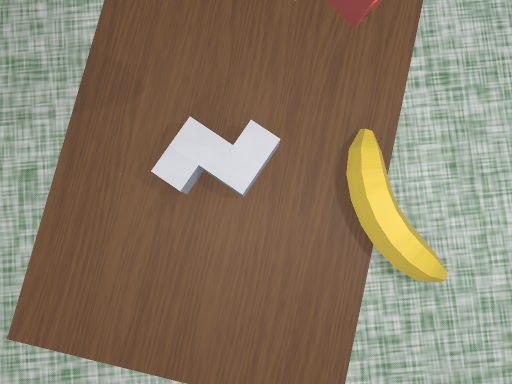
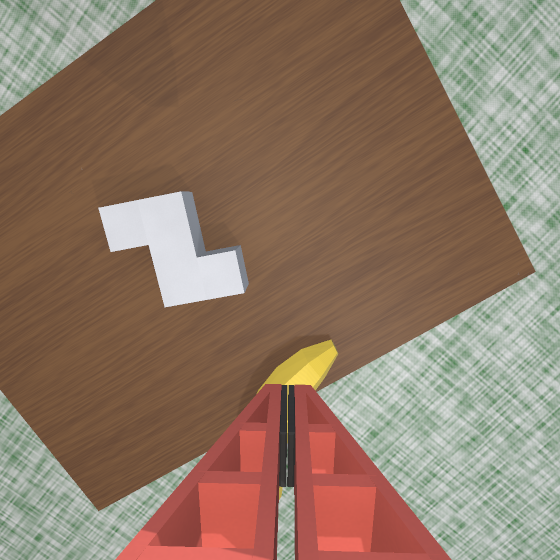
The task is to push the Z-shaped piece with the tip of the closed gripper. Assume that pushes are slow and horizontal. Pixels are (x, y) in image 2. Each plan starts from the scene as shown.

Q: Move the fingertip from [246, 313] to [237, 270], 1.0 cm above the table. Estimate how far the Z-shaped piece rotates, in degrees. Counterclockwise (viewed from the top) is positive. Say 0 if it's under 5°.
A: 15

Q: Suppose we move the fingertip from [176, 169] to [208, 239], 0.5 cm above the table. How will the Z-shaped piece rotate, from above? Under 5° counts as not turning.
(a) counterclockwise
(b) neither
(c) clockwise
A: c

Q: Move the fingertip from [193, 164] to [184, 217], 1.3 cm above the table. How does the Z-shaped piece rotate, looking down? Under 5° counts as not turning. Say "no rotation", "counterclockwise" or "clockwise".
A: no rotation

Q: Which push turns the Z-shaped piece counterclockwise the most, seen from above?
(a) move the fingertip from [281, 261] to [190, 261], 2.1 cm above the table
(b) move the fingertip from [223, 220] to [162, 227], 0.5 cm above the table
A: (b)
